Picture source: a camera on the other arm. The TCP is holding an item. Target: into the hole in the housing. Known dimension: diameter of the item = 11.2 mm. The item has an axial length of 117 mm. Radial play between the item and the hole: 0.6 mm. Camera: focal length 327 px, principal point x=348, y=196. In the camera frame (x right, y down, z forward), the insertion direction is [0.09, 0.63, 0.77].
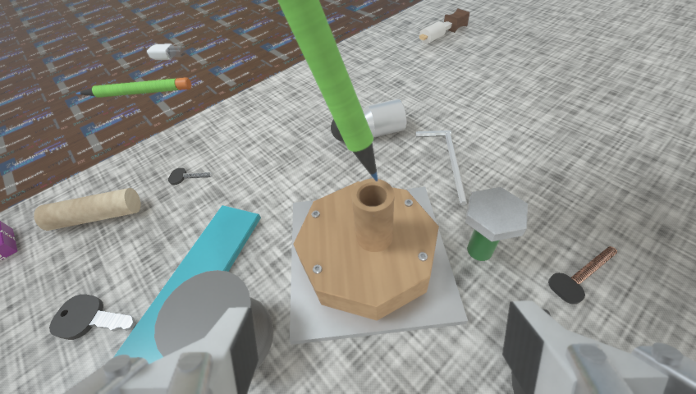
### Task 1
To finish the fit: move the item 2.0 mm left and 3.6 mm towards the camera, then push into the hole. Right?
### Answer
No. Swing the item's tail end 17 degrees right and 7 degrees towards the camera, pivoting on its lower end. Then make that move, and guide it straight in.
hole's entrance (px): x=372, y=194
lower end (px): x=376, y=180
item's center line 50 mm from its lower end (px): x=331, y=76
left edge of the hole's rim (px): x=358, y=194
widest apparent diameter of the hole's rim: 28 px
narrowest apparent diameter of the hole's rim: 21 px
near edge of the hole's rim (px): x=373, y=205
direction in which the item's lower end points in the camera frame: [0.37, 0.69, 0.63]
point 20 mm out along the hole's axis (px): x=371, y=162
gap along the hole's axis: 4.9 mm
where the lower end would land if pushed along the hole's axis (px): x=377, y=188
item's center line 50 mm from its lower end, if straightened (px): x=374, y=76
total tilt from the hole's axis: 18 degrees
